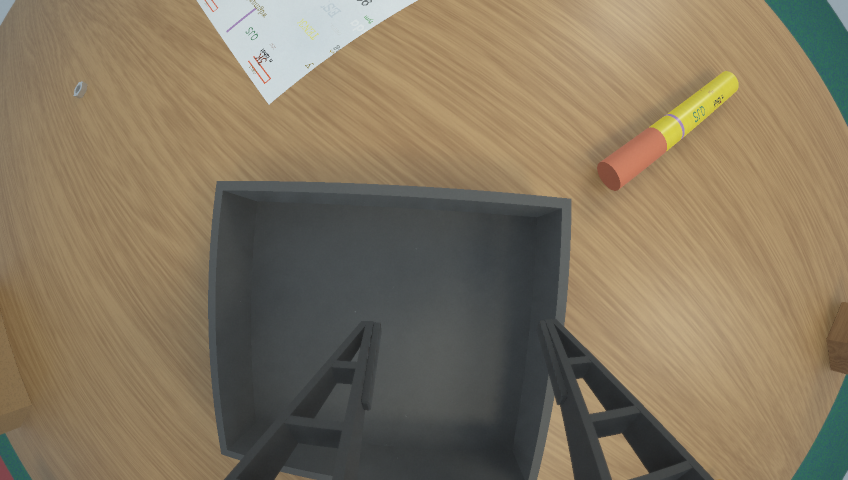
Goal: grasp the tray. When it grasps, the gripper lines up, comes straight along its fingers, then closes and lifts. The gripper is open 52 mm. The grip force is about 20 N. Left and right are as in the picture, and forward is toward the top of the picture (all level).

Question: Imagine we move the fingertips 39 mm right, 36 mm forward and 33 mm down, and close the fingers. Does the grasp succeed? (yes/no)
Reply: yes

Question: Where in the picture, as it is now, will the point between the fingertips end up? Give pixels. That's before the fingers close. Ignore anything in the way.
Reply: (542, 226)

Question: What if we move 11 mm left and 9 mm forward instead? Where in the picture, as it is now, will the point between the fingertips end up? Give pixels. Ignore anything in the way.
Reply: (427, 299)

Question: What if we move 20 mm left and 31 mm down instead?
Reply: (405, 310)
